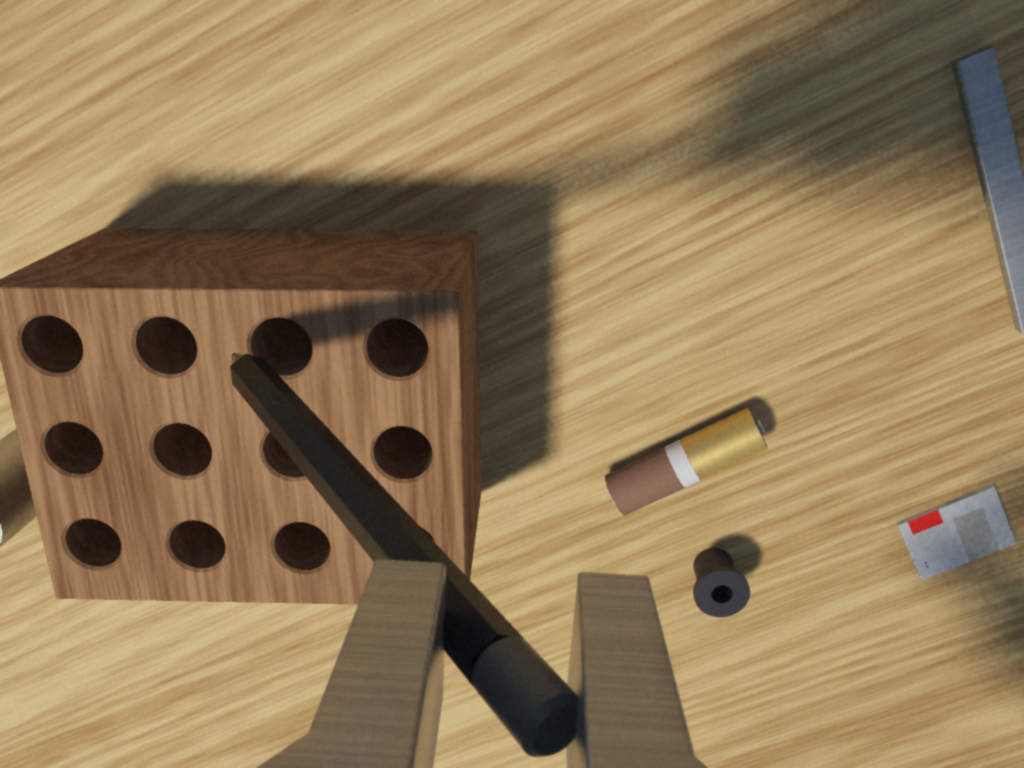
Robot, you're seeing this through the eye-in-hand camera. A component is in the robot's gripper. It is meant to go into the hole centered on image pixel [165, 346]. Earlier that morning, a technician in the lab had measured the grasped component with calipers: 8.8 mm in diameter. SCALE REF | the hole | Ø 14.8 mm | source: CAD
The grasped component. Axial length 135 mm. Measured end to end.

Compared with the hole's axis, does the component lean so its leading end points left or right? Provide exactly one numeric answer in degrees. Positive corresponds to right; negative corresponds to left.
-33

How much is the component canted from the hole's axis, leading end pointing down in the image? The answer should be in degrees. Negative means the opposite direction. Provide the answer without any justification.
-1

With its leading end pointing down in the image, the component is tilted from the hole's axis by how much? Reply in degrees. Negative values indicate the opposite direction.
-1

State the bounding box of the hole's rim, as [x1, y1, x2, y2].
[134, 317, 196, 375]

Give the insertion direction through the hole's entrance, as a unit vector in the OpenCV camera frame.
[0.03, -0.38, 0.92]

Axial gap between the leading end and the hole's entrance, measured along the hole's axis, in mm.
5.5 mm

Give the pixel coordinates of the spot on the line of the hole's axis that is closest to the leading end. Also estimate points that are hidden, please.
(156, 354)

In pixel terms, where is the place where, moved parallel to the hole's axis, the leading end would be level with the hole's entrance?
(241, 346)

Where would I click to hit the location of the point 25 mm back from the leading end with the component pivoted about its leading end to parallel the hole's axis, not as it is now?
(195, 397)
